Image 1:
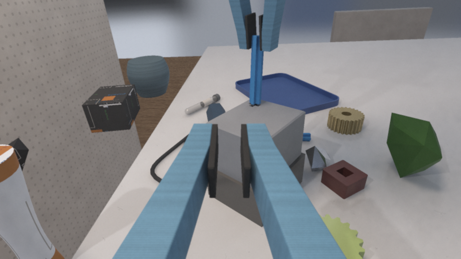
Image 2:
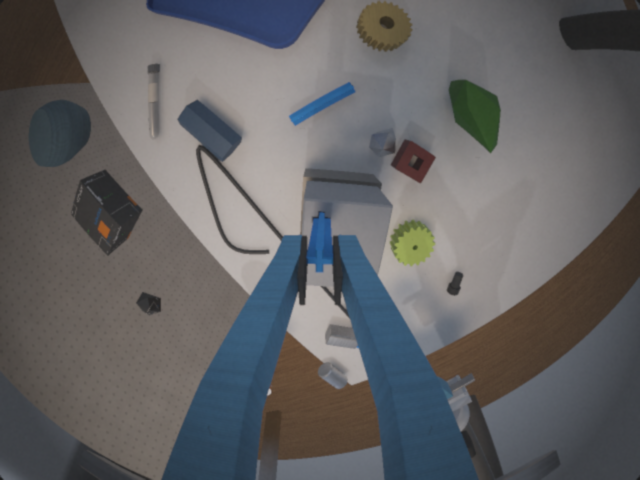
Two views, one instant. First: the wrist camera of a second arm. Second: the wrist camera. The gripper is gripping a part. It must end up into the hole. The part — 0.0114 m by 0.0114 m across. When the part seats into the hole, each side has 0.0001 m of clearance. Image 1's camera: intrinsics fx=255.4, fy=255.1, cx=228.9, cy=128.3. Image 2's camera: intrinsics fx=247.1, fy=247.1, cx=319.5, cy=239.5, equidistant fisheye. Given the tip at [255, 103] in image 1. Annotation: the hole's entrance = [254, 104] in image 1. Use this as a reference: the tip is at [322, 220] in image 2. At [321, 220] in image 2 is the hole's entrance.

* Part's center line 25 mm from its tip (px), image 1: [256, 78]
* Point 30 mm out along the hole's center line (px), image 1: [254, 75]
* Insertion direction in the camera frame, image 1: [0.05, 0.87, 0.49]
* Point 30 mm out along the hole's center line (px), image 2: [321, 241]
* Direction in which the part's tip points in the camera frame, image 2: [0.03, -0.34, 0.94]
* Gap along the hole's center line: 1 mm
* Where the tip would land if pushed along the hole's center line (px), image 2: [322, 220]
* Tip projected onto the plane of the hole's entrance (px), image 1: [255, 104]
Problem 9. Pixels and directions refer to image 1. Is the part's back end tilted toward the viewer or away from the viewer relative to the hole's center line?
Away
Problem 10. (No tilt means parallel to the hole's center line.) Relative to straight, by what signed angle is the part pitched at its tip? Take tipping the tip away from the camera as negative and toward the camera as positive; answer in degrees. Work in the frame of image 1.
+7.5°
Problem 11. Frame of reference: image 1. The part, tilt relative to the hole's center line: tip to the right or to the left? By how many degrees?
2.4 degrees left
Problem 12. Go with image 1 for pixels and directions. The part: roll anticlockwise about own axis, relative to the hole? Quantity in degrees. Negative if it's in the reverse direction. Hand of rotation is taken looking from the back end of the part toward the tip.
4.4
